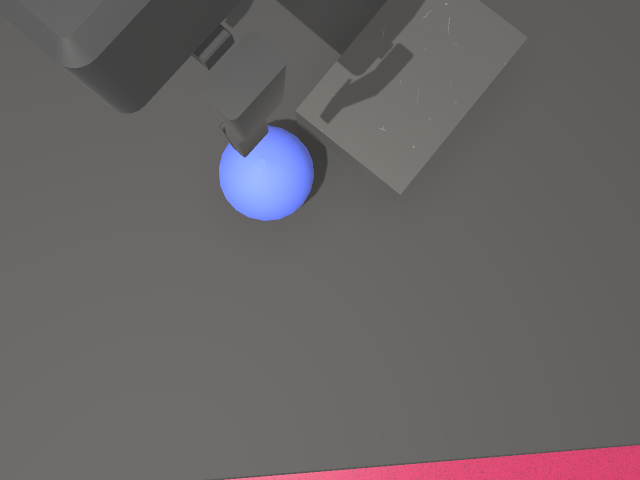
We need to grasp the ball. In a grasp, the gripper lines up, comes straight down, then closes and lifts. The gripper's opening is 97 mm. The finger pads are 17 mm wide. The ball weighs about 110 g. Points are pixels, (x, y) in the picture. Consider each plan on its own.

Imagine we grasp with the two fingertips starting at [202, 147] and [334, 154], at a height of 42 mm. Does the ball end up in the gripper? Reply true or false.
true

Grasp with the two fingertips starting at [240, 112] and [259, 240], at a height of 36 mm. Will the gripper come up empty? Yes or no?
No

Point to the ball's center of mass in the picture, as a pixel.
[266, 173]

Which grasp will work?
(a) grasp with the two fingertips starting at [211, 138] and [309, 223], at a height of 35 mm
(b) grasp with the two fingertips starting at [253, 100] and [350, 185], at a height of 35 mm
(a)
